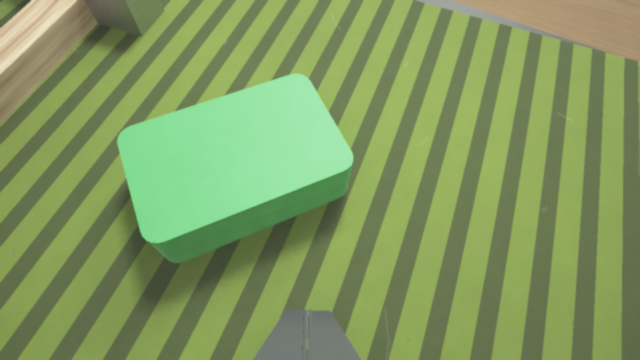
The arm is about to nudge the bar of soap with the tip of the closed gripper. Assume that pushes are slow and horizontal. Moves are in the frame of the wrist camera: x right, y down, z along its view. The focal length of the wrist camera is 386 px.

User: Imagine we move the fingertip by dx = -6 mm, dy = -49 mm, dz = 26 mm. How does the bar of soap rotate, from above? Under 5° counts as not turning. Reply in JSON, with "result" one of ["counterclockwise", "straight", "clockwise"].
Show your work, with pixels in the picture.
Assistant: The push goes from [307, 315] to [295, 166].
In the picture, it goes mostly up.
The center of mass is at [239, 163]. Projected to the push's height, it's at [237, 154].
The push's line passes right of the center of mass.
Pushing up, right of the center of mass, turns it counterclockwise.
Answer: {"result": "counterclockwise"}

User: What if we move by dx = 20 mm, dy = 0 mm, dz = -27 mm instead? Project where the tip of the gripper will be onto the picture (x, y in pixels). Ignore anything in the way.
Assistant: [383, 353]

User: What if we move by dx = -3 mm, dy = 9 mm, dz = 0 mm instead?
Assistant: [299, 344]
